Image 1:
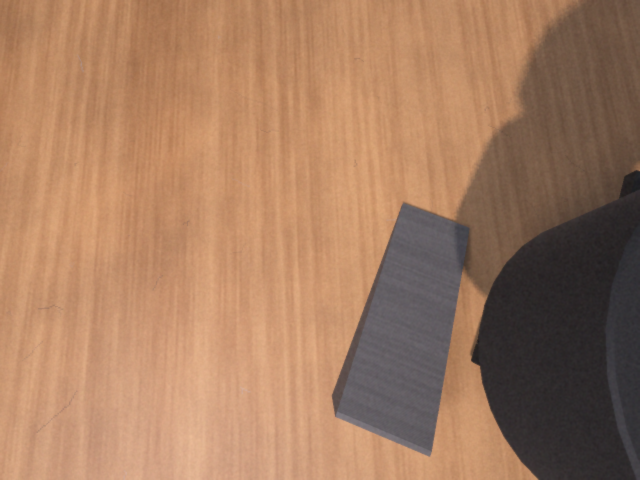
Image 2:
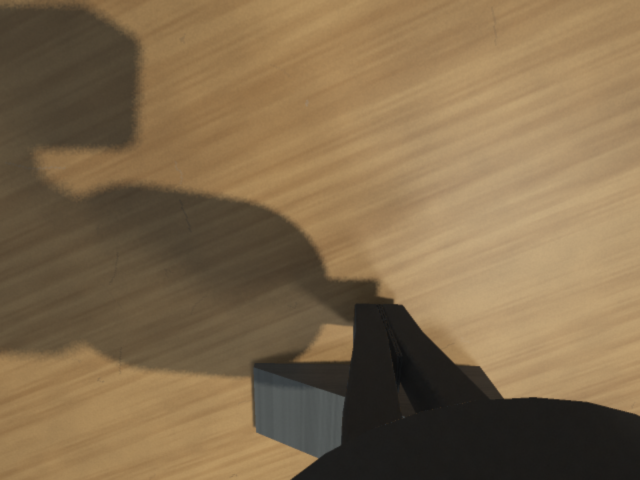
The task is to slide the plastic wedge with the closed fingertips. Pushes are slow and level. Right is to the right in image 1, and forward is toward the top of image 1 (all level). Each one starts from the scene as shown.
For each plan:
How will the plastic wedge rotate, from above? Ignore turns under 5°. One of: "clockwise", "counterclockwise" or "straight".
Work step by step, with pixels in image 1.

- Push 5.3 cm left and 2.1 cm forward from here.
Center of mass: (398, 338)
Path: (490, 346) to (379, 302)
Looking along the push, its line passes 1.3 cm right of the center of mass.
Pushing on the right turns it counterclockwise.
Answer: counterclockwise

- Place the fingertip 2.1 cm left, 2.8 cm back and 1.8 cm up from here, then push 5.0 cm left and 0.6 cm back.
Center of mass: (398, 338)
Path: (463, 414) to (346, 429)
Looking along the push, its line passes 3.4 cm left of the center of mass.
Pushing on the left turns it clockwise.
Answer: clockwise
